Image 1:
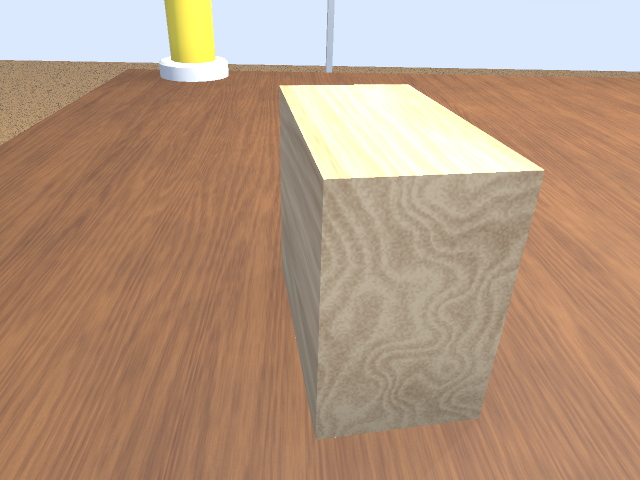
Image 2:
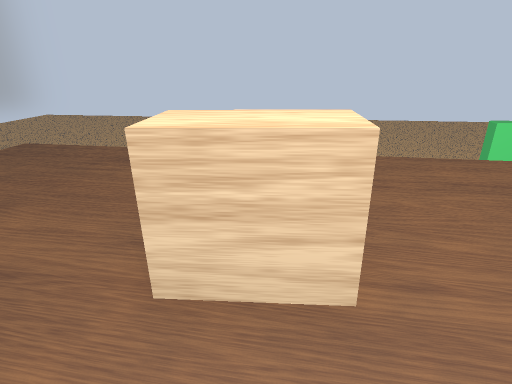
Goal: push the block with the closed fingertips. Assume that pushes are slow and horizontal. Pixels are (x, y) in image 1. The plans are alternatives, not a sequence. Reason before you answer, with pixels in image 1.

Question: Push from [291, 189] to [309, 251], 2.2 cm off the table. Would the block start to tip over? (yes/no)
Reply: Center of mass: [368, 234]
The push is 2.2 cm up, and the edge of the base is 5.2 cm past the center of mass.
Tipping takes table friction over about 2.4, and most tables have less.
Answer: no

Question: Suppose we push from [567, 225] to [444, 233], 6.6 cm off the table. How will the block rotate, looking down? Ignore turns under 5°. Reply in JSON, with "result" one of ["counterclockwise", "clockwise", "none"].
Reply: Center of mass: [368, 234]
Looking along the push, its line passes 4.3 cm left of the center of mass.
Pushing on the left turns it clockwise.
Answer: {"result": "clockwise"}
